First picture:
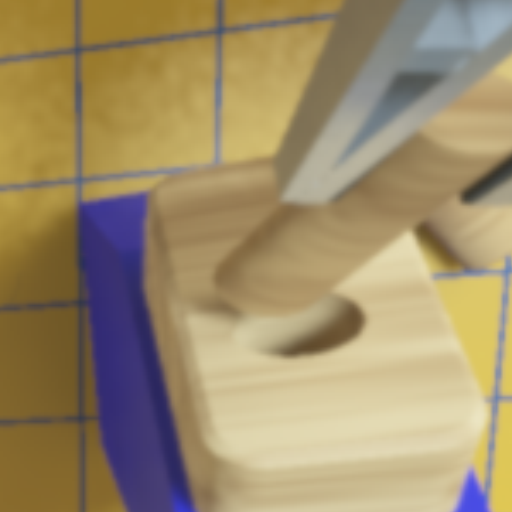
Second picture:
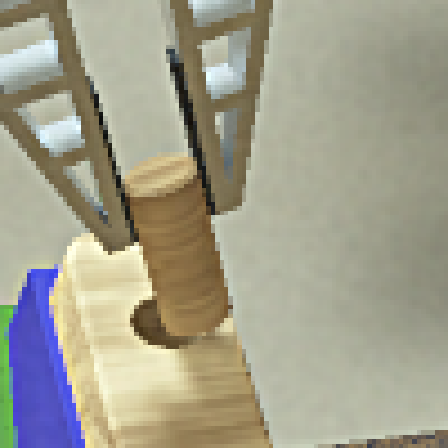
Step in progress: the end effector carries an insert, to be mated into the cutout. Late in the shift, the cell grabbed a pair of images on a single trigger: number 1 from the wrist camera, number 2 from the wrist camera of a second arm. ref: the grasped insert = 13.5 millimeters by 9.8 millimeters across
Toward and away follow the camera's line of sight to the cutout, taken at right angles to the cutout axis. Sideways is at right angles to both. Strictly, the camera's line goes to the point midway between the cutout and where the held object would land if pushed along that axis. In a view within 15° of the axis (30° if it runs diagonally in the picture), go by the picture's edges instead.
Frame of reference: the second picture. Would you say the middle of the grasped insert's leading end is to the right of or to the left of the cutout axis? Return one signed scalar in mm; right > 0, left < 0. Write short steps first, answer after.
Tip at (198,318), cutout at (169,321)
Gap along the axis ≈ 5.0 mm
Pushed straight in, it lands at (191,331)
Its miss has a component of 24.0 px right
Scale that way ≈ 5.28 px/mm
Offset = 24.0 / 5.28 = 4.5 mm
So: 4.5
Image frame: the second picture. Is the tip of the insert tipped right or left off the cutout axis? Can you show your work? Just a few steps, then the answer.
Tip at (198,318)
30 mm back along its center line: (167,205)
If it were straight, that would be at (244,234)
The difference has a component of 82.2 px left
At about 5.74 px/mm, that's 82.2 / 5.74 = 14.3 mm
Its rear end leans asin(14.3 / 30) = 28° that way, so its tip points right
So: right
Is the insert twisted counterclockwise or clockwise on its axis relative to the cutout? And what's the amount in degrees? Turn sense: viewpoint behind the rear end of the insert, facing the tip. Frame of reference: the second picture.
counterclockwise, 3°
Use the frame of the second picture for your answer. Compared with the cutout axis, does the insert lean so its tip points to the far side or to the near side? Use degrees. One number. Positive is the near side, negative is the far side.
1
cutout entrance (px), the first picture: (296,323)
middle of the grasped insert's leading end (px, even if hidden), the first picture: (262,286)
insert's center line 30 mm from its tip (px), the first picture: (421,151)
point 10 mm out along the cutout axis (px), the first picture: (305,266)
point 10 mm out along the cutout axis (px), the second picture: (183,295)
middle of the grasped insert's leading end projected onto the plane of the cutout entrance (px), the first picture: (259,313)
